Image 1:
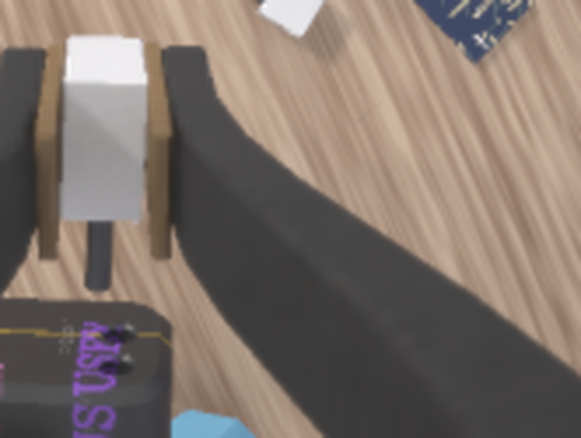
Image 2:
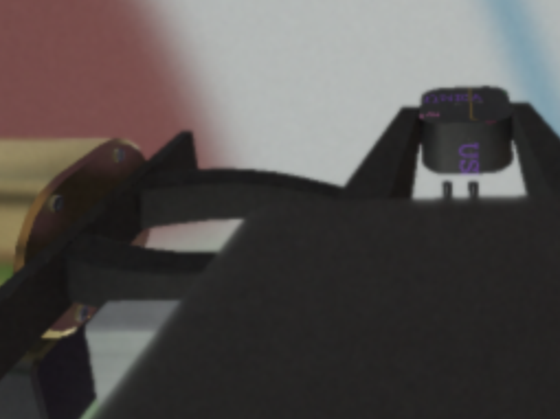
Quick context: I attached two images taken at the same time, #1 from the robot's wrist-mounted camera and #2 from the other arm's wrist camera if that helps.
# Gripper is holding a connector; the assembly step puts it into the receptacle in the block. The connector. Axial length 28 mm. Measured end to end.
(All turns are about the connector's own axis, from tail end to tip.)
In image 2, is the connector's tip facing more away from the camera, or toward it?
toward
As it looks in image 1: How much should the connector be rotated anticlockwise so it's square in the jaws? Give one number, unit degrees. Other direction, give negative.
0
